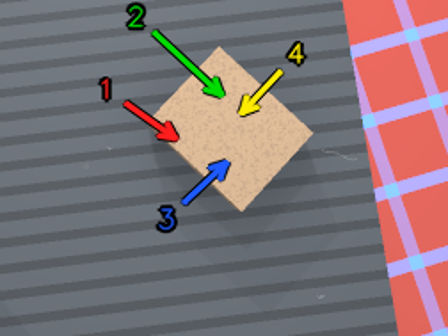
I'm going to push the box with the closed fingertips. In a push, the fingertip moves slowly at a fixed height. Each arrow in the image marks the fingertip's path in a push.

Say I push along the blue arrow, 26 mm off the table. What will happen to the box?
It slides, and turns counterclockwise by about 15° (seen from above).
